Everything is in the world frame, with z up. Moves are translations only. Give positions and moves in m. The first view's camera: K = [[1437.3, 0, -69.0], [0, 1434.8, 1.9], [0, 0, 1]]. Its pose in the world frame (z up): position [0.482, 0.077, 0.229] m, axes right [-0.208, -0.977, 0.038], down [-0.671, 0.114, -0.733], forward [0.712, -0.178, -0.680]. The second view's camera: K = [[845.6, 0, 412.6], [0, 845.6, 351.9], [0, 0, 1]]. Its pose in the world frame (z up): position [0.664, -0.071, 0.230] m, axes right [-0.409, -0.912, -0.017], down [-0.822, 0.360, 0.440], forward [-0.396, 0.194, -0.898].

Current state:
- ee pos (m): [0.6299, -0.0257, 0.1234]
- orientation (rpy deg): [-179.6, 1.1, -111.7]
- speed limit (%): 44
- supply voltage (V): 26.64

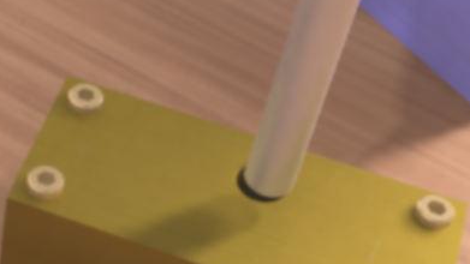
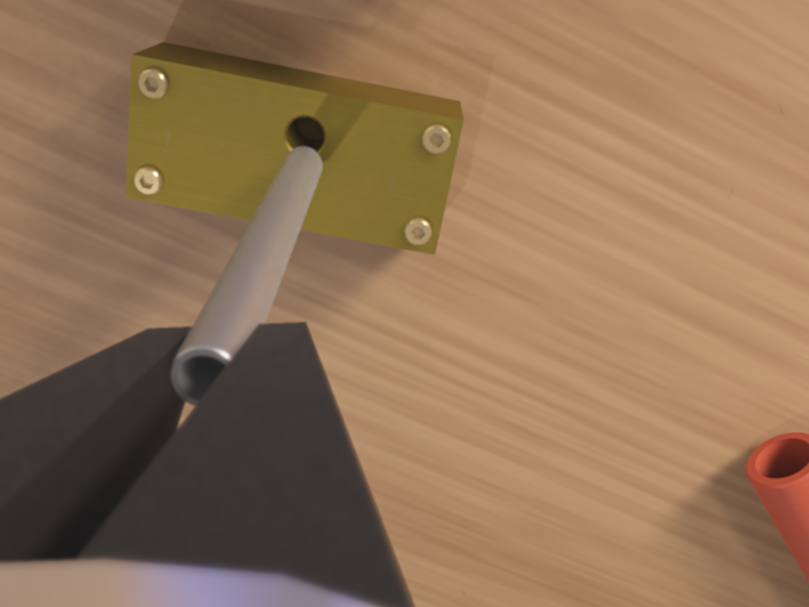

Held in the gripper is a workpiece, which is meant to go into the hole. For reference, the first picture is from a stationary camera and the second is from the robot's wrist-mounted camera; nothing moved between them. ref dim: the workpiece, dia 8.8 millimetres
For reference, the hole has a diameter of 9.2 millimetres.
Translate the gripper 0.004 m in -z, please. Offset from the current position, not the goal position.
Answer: [0.0000, 0.0000, -0.0040]
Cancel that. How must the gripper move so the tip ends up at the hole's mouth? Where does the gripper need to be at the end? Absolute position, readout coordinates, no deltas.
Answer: [0.6347, -0.0275, 0.1163]
